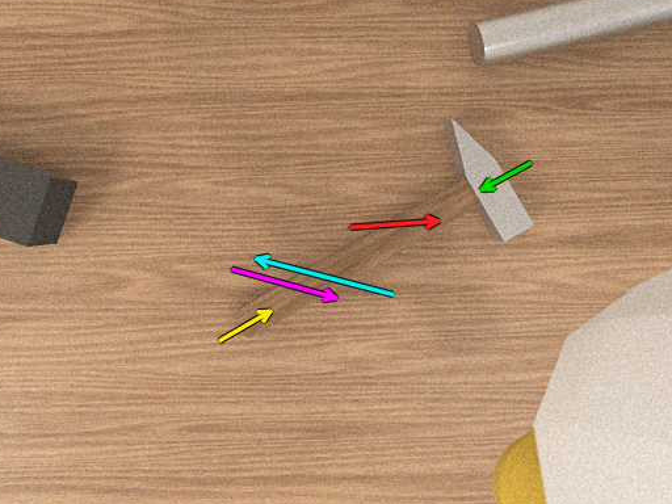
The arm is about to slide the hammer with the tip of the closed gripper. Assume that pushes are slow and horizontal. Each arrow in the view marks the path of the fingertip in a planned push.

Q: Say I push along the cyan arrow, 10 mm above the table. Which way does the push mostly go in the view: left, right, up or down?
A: left

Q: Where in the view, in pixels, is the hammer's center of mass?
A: (471, 196)

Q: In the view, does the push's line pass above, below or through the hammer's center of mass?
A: Below it

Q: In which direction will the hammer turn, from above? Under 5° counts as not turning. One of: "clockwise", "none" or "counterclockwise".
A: clockwise
